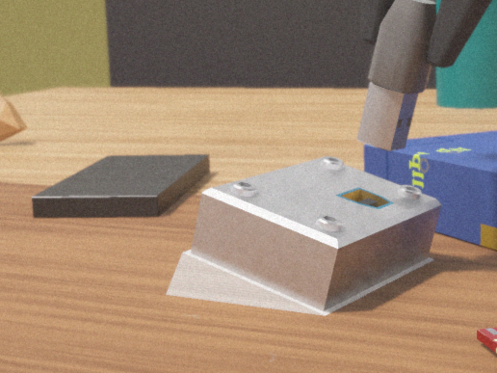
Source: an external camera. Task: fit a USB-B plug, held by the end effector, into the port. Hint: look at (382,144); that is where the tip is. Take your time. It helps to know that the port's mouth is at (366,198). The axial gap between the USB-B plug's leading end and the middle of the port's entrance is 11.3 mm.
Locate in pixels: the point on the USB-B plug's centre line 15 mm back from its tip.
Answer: (399,71)
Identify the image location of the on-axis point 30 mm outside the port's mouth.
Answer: (401,53)
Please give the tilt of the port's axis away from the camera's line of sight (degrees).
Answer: 72.9 degrees
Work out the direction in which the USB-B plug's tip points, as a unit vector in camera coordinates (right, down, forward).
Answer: [-0.21, 0.92, 0.32]
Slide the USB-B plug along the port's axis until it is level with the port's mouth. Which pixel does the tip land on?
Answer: (369,197)
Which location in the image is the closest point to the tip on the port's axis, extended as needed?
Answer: (379,145)
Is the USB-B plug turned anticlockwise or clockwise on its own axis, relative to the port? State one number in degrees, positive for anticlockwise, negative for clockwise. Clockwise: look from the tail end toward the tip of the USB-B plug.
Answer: -5.8
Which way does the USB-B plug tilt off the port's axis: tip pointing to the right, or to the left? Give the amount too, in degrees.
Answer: right, 0.1 degrees
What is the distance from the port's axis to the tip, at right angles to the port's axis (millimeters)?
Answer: 1 mm
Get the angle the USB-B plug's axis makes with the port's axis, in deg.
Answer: 0.3 degrees
